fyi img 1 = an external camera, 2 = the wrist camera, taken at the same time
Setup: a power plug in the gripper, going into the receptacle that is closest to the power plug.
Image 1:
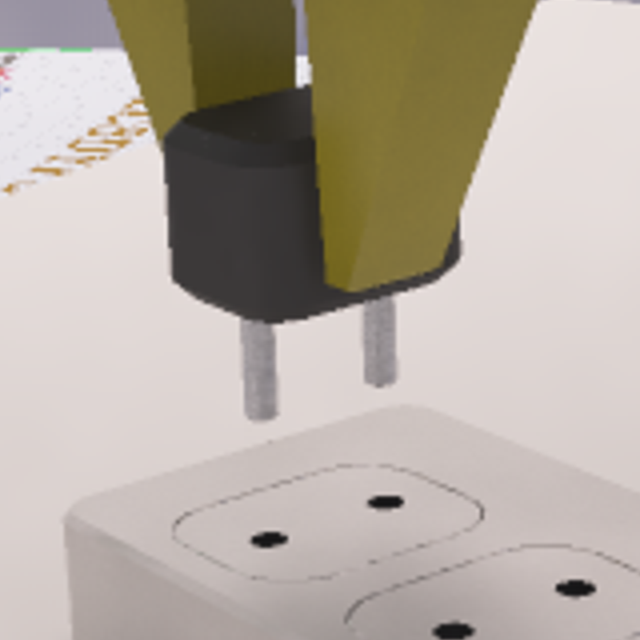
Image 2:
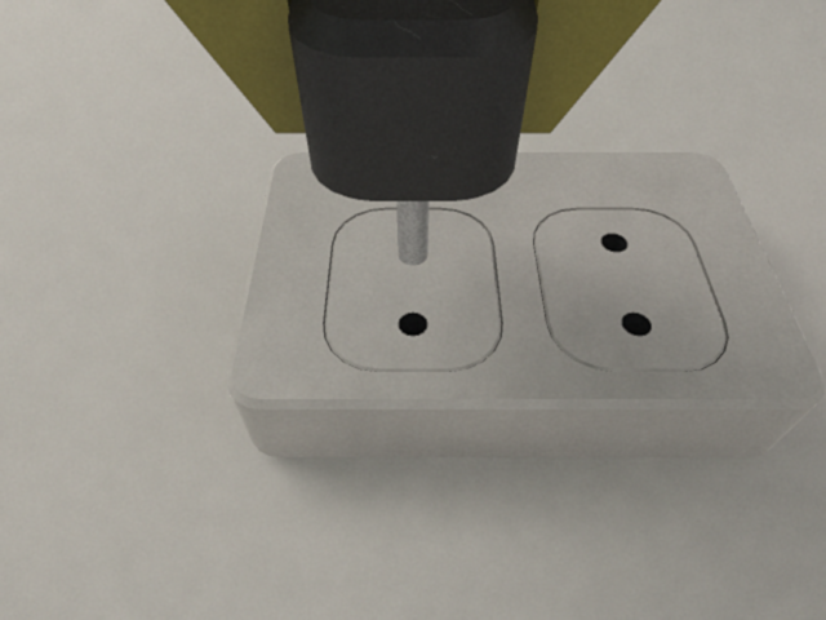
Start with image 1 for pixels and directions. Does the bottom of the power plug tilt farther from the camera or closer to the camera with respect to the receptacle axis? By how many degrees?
0°
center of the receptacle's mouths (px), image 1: [327, 520]
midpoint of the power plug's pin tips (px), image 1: [322, 400]
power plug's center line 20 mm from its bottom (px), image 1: [315, 251]
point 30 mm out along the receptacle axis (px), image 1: [317, 302]
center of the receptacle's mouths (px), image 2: [413, 281]
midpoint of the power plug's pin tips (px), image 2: [413, 212]
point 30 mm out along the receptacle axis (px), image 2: [413, 142]
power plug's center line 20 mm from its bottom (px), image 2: [413, 100]
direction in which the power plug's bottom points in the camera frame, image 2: [0.00, 0.61, 0.79]
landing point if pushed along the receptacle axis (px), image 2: [413, 281]
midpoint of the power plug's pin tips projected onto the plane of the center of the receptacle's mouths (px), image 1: [327, 520]
